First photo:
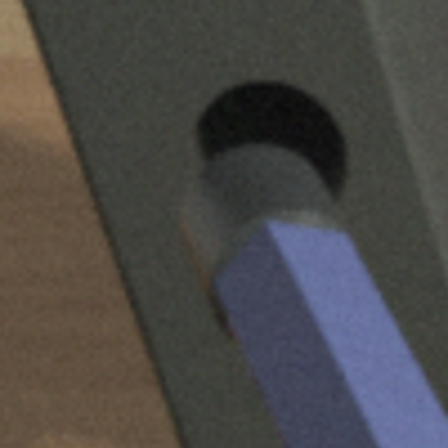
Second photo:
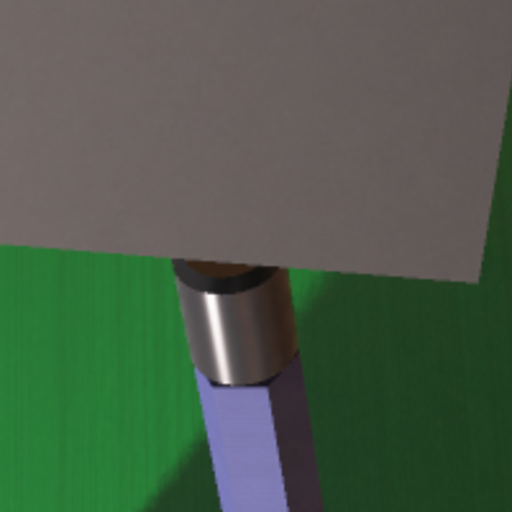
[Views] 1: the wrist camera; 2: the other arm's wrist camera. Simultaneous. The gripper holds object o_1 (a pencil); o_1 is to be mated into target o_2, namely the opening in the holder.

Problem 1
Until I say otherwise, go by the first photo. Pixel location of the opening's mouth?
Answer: (268, 159)

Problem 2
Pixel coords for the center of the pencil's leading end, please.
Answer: (253, 214)

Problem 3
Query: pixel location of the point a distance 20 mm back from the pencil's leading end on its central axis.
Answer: (318, 345)

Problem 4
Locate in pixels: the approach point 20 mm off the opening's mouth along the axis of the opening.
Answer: (245, 257)

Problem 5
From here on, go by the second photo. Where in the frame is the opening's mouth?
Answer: (226, 164)

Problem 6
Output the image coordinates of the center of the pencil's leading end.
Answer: (226, 245)

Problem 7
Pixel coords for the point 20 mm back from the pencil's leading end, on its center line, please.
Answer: (255, 411)

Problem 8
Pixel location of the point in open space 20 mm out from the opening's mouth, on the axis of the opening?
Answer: (227, 300)

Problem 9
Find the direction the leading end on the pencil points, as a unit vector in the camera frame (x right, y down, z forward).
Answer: [-0.14, -0.81, -0.57]

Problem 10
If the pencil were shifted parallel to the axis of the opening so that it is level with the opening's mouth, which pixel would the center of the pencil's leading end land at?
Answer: (226, 162)

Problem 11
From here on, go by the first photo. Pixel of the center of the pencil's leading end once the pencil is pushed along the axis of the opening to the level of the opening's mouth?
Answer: (266, 159)

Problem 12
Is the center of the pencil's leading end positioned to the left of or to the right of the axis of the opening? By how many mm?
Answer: 0 mm

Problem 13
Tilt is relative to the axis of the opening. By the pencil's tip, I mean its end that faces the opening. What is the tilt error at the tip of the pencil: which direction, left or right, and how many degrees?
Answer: Left, 15°

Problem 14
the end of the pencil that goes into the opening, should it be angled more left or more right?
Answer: right

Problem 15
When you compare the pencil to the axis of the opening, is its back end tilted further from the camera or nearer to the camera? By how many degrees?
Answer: 0 deg
